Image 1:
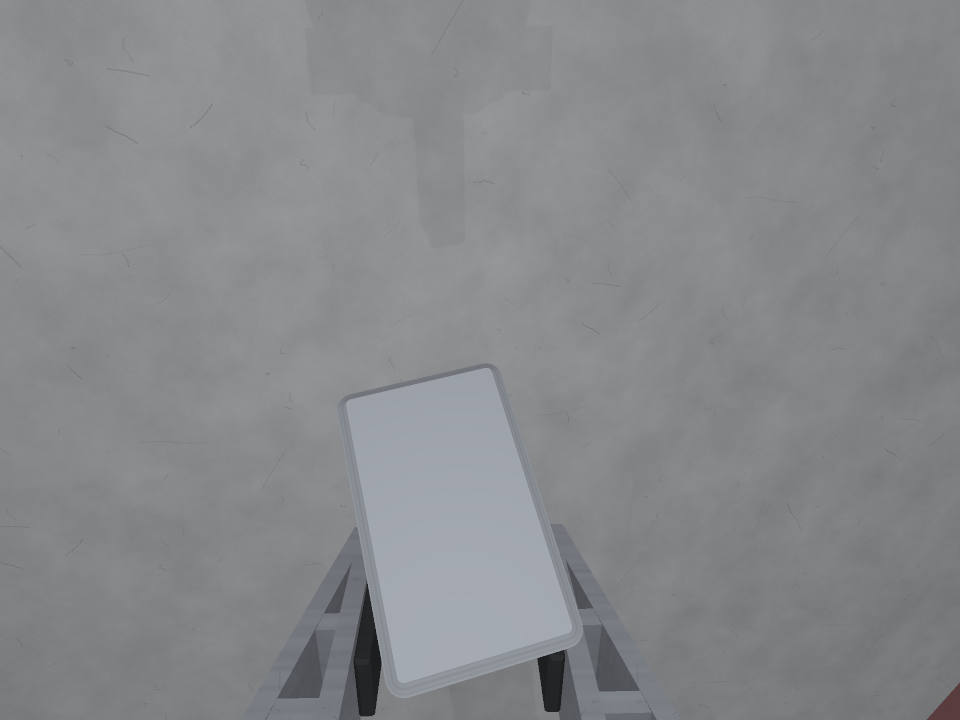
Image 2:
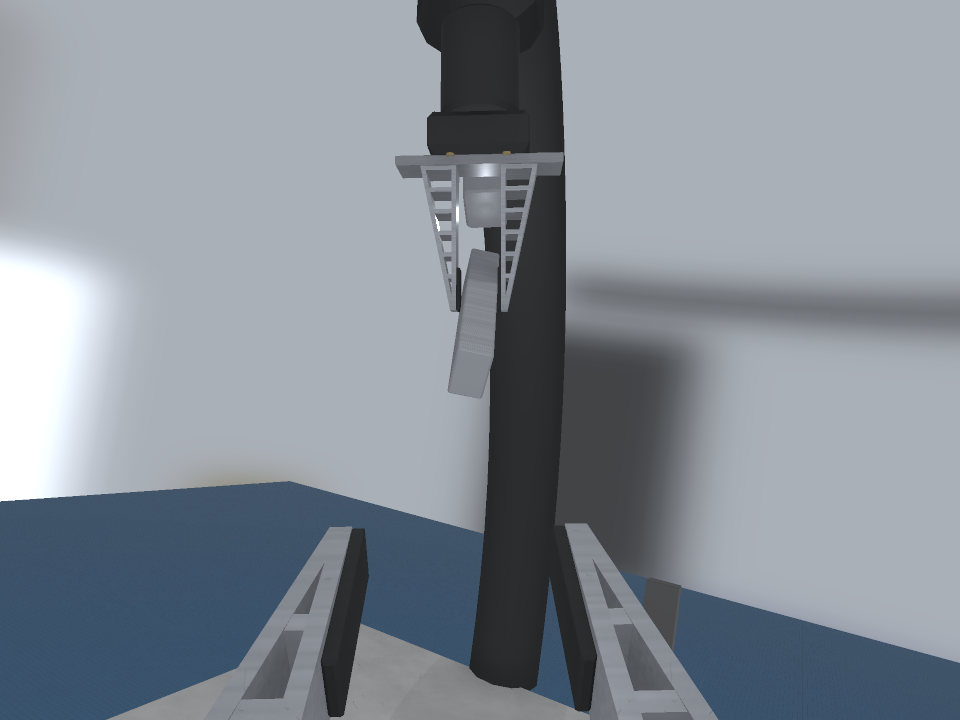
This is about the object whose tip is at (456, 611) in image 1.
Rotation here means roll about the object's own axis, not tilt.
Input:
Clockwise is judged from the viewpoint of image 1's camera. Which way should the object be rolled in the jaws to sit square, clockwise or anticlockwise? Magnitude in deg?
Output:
clockwise, 14.1 degrees

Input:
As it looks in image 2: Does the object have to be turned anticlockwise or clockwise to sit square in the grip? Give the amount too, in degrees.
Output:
anticlockwise, 14.1 degrees

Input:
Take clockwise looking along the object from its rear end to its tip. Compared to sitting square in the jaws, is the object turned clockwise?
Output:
no

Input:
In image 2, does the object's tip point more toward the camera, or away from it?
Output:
toward
